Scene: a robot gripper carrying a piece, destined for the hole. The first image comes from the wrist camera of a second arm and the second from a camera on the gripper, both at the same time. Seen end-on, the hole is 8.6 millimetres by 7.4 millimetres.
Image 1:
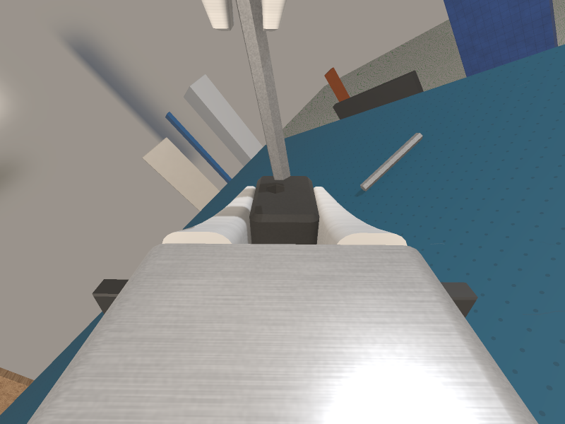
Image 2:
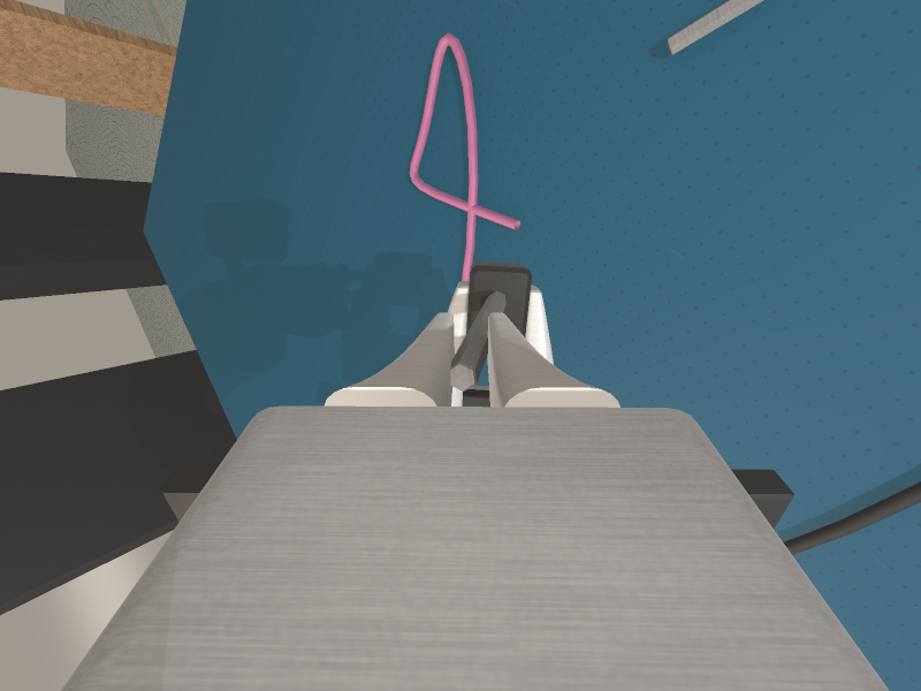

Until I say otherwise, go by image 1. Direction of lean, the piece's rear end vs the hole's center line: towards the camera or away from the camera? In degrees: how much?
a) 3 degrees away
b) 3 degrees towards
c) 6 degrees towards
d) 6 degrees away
b
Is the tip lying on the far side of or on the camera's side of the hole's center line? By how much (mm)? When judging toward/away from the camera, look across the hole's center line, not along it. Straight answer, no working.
2.6 mm to the far side
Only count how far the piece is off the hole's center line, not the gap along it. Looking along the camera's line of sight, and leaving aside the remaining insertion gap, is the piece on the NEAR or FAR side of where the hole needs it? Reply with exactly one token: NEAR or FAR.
FAR
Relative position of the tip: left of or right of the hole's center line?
Right
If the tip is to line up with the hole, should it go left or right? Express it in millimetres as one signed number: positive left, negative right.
+2.7
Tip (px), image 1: (281, 176)
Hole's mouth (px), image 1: (275, 188)
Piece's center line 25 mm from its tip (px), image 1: (270, 117)
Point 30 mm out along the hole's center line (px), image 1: (274, 114)
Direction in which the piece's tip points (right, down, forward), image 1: [0.17, 0.81, 0.56]
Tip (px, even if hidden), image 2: (497, 300)
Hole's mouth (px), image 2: (489, 303)
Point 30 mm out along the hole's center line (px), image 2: (493, 322)
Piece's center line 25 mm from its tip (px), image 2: (489, 317)
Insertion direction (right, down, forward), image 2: [0.02, -0.31, 0.95]
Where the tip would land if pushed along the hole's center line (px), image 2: (496, 298)
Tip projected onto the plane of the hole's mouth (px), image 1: (281, 185)
